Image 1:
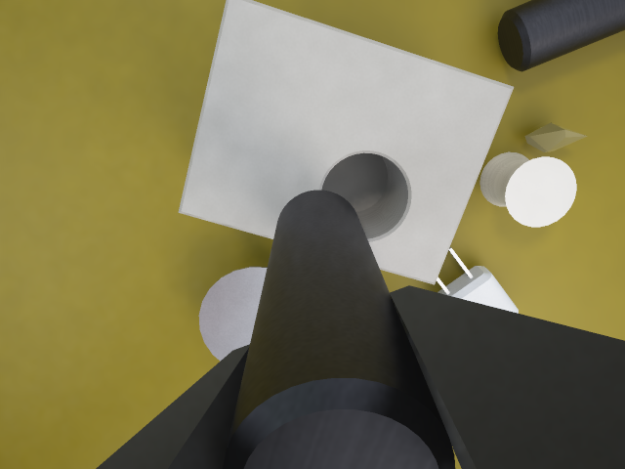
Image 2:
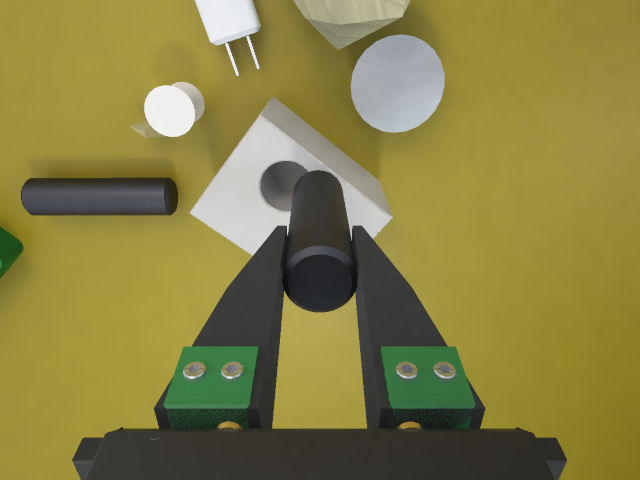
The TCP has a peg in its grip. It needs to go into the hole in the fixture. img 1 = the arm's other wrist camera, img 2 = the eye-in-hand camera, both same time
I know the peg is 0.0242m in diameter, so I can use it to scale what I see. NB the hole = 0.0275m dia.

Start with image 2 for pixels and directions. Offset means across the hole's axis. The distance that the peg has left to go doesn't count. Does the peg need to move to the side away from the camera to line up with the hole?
Yes

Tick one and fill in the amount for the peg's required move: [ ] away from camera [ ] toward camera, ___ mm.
Away from camera, 2.8 mm

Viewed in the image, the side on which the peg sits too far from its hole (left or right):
Right
